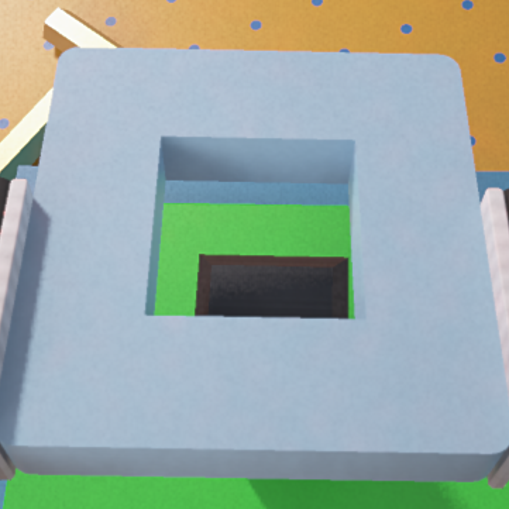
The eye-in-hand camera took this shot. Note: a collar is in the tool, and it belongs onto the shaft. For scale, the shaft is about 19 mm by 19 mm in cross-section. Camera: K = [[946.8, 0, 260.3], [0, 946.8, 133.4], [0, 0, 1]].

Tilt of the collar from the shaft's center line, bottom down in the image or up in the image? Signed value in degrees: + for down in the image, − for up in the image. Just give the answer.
+10.9
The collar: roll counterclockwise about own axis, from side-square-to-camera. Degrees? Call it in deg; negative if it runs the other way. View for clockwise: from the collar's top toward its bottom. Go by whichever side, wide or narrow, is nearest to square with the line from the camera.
+0.7
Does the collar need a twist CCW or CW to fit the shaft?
It needs a 2.4° twist CW.
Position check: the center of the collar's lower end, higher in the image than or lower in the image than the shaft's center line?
higher
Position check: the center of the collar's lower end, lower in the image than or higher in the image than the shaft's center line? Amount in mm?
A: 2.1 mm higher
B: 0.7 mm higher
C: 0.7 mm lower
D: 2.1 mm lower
A
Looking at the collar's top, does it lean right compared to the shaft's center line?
yes
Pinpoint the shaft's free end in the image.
(269, 326)
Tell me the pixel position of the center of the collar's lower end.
(255, 263)
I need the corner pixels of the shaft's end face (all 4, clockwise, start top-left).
(211, 264), (332, 267), (330, 391), (202, 387)
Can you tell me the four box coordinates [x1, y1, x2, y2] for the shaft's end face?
[202, 264, 332, 391]
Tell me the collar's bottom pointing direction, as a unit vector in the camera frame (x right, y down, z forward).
[-0.02, 0.59, 0.81]
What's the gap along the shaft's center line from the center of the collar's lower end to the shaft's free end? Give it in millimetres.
Can't tell exactly from nearly end-on: probably 15 to 28 mm. A side view would settle it.
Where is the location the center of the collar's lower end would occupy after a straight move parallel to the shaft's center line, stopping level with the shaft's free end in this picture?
(268, 309)
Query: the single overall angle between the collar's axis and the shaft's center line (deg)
12.3
